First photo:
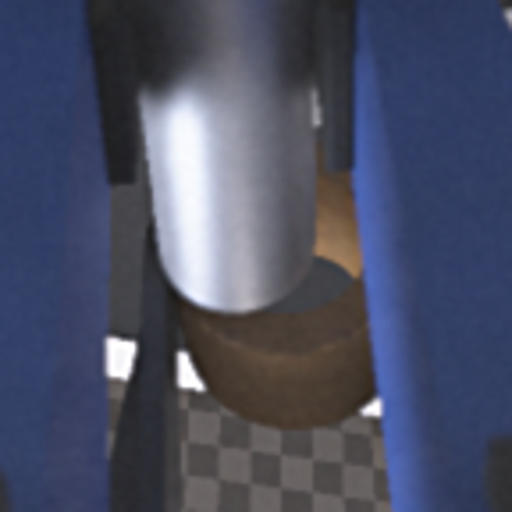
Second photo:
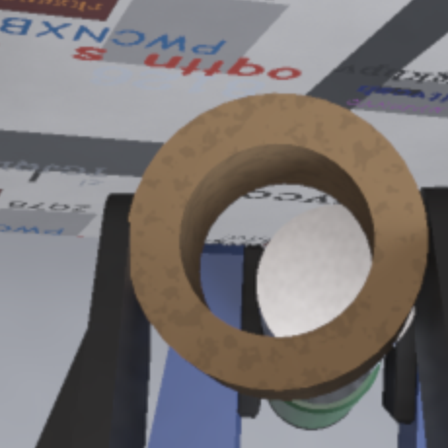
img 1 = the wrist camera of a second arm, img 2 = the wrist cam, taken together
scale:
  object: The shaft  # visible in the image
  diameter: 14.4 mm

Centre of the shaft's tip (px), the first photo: (237, 240)
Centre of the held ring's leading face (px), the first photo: (288, 240)
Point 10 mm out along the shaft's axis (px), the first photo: (241, 295)
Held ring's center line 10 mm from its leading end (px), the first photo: (294, 294)
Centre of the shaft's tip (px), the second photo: (338, 284)
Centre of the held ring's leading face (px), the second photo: (285, 268)
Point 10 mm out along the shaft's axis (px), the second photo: (342, 267)
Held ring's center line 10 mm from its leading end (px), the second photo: (280, 249)
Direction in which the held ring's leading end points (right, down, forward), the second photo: [0.02, 0.13, 0.99]
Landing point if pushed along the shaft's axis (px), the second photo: (285, 272)
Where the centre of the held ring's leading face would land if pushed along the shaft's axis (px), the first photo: (287, 228)
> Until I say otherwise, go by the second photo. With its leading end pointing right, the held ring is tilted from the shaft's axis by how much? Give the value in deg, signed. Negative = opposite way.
+3
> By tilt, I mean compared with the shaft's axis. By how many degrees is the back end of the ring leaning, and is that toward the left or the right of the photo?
3°, toward the left.
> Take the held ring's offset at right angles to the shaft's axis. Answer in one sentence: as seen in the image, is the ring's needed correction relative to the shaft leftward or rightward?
Its needed correction is rightward.
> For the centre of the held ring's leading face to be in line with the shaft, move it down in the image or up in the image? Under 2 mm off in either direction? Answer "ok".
ok
